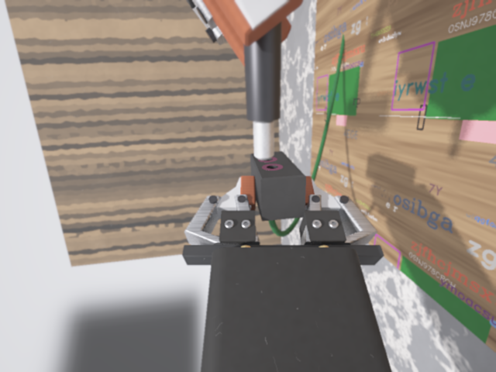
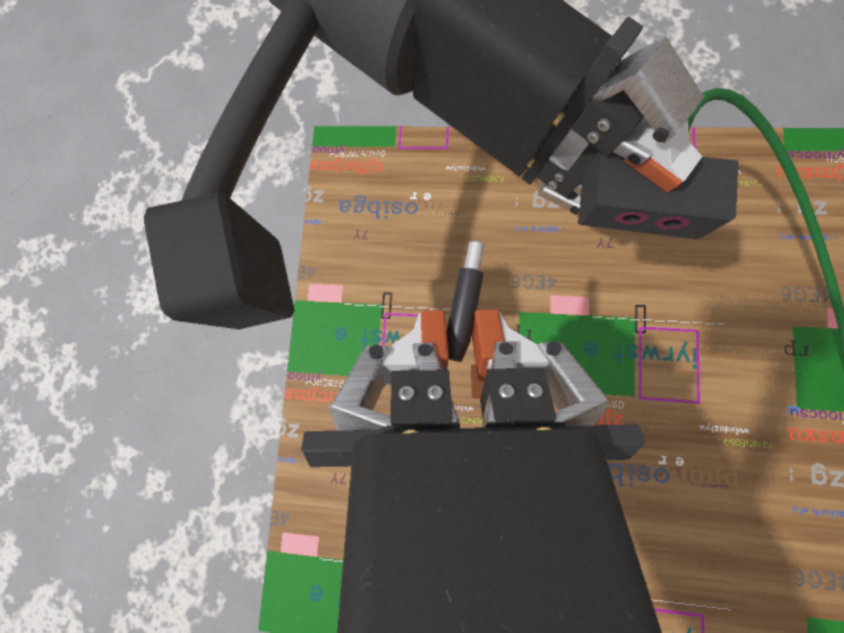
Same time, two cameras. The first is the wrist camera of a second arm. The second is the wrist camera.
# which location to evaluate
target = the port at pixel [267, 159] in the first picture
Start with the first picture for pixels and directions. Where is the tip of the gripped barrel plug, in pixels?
[264, 157]

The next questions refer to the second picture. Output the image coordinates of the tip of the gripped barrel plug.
[477, 242]

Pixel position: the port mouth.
[672, 223]

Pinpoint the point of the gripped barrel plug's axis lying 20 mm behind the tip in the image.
[466, 296]

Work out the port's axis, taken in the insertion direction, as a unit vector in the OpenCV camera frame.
[0.15, -0.98, 0.14]

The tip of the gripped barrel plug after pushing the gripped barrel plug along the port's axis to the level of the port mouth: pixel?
[485, 185]

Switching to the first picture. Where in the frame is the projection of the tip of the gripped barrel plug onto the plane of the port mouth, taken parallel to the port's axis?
[265, 224]

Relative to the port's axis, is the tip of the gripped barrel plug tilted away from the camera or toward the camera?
Away

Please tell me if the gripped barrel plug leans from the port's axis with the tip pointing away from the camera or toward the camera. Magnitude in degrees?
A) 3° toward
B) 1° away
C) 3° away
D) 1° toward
C

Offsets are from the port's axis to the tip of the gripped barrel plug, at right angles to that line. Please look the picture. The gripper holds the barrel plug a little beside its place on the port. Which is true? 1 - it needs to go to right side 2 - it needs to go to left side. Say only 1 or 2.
1

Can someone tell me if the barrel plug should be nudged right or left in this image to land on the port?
It should be nudged right.

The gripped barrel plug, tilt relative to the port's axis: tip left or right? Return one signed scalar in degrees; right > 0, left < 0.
-1

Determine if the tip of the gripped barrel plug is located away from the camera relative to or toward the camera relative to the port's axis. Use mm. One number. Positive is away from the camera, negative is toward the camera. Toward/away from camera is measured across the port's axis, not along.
-73
